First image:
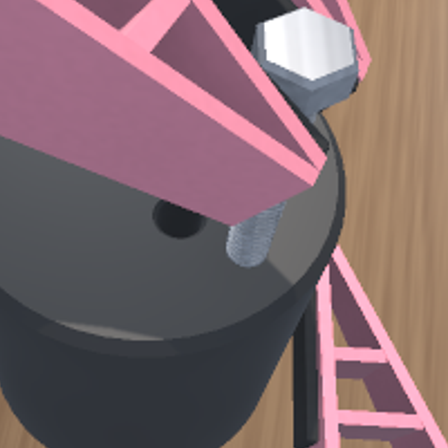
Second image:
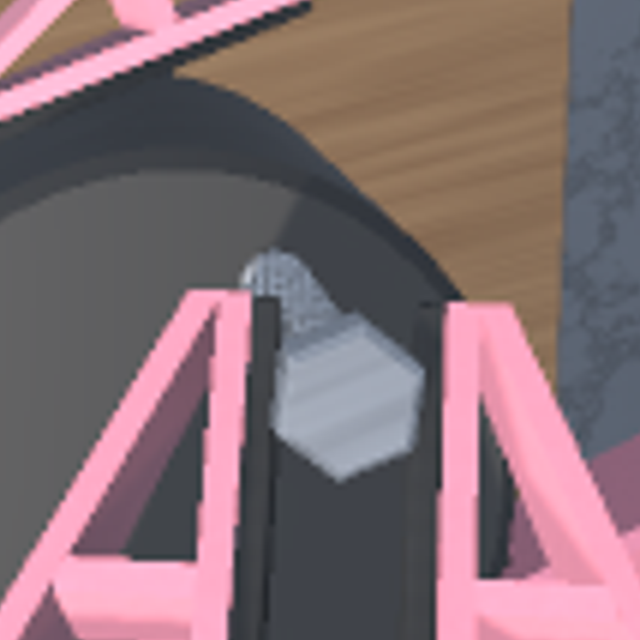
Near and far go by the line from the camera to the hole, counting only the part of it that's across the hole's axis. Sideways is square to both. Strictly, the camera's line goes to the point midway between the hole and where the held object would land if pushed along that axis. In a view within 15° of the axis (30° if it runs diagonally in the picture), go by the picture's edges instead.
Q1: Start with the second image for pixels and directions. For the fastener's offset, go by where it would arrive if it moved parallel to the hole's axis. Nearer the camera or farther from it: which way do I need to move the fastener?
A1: Farther from it.

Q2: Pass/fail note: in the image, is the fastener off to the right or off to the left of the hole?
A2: Off to the right

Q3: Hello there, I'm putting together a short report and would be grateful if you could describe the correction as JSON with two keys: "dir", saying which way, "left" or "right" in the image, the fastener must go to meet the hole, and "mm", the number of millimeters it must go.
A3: {"dir": "left", "mm": 4.2}

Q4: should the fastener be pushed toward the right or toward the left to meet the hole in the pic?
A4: toward the left
